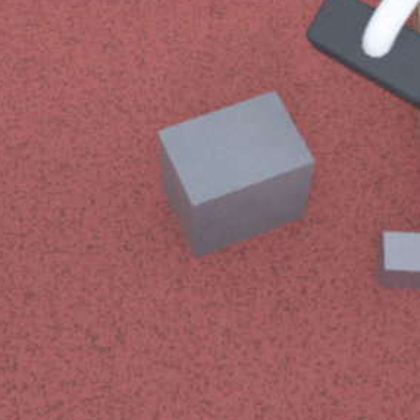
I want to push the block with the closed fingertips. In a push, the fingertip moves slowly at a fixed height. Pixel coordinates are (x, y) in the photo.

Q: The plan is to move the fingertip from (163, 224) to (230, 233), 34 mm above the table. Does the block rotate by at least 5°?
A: Yes.
